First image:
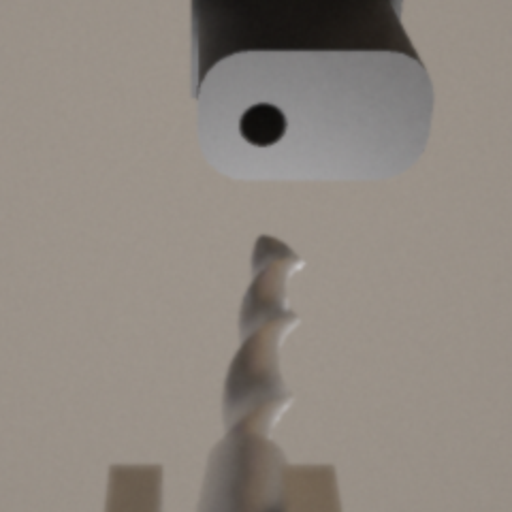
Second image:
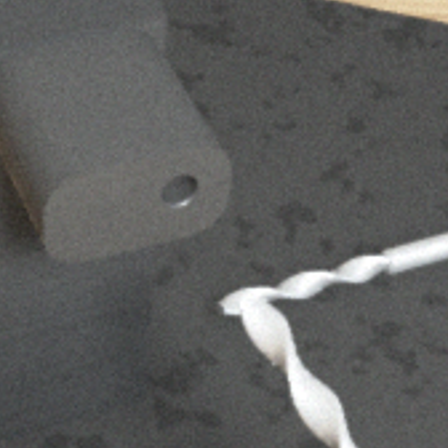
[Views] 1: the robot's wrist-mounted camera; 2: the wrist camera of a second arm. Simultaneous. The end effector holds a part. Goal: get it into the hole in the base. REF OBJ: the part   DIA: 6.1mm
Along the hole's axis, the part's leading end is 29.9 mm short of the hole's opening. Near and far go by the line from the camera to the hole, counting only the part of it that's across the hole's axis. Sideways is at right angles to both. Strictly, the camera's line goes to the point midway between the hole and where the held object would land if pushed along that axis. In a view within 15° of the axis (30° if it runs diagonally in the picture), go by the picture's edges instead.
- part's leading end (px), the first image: [278, 252]
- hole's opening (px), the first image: [263, 124]
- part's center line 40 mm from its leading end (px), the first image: [251, 439]
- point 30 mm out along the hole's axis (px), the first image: [277, 234]
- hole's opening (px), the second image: [179, 191]
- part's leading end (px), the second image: [251, 303]
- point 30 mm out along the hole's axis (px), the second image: [252, 314]
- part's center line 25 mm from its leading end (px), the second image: [335, 433]
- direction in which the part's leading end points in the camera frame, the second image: [-0.47, -0.75, 0.46]
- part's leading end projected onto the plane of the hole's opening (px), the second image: [179, 180]
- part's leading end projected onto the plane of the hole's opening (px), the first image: [264, 140]
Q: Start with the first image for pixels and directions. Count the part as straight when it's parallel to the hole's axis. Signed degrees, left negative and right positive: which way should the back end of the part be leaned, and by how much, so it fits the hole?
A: +6°
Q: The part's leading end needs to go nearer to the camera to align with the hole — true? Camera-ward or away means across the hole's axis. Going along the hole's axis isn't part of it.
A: yes
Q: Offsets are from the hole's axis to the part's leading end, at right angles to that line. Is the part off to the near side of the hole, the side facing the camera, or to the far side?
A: far
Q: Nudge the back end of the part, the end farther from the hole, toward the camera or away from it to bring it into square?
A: Away from it
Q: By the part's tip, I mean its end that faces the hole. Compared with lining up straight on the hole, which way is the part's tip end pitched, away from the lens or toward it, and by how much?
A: Away from the lens, 12°
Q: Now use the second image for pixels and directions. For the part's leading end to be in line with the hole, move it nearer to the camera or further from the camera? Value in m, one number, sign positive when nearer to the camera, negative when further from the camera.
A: -0.002
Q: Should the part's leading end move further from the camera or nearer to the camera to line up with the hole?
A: further
